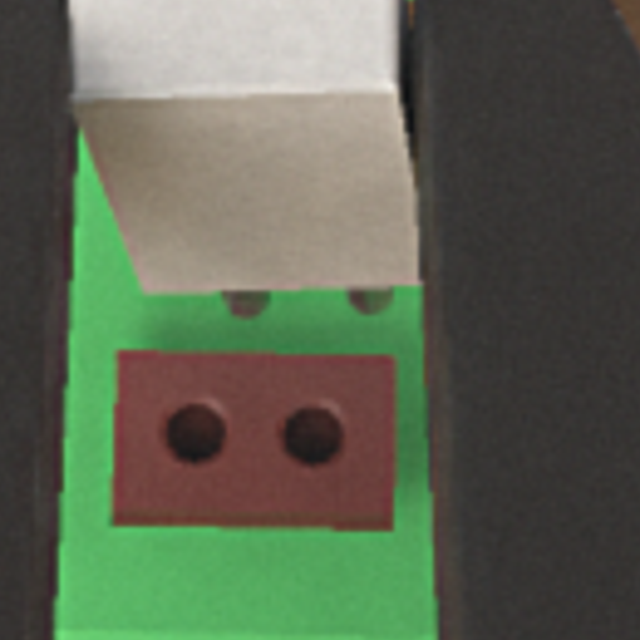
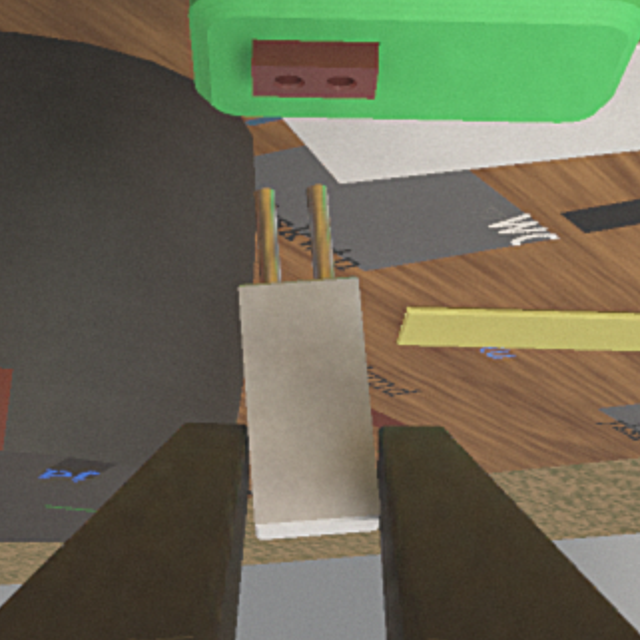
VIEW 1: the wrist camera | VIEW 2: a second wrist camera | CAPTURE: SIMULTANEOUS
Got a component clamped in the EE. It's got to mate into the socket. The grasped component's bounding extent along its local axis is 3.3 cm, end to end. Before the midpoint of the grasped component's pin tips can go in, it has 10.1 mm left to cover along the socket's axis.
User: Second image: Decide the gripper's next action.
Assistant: Swing the component's rear end 5° left, pivoting on its tip. Shift the component 2.2 mm right and 3.1 mm closer to the camera. Then guide it straight in.
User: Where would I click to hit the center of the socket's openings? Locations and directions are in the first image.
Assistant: (254, 431)
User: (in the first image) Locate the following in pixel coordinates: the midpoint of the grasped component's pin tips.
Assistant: (308, 293)
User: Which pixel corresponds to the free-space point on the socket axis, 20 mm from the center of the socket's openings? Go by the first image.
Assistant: (255, 291)
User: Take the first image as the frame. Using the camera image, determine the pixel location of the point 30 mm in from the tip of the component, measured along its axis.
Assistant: (239, 38)
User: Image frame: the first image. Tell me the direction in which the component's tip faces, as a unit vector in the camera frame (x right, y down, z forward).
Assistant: [0.09, 0.34, 0.94]
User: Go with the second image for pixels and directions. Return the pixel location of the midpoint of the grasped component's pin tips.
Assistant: (290, 190)
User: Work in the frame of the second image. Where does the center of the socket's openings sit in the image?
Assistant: (314, 82)
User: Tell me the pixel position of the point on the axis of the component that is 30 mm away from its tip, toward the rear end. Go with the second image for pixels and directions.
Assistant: (315, 497)
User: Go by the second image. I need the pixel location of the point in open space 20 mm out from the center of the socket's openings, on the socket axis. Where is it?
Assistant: (311, 278)
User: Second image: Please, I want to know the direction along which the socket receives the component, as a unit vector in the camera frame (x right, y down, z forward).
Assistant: [0.01, -0.94, 0.35]
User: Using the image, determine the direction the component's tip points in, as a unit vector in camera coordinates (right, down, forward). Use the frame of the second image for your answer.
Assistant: [-0.08, -0.93, 0.35]
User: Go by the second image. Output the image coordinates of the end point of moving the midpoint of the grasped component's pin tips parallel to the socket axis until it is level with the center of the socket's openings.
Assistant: (292, 95)
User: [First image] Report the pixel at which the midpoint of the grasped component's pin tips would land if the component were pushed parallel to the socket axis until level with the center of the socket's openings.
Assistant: (305, 364)
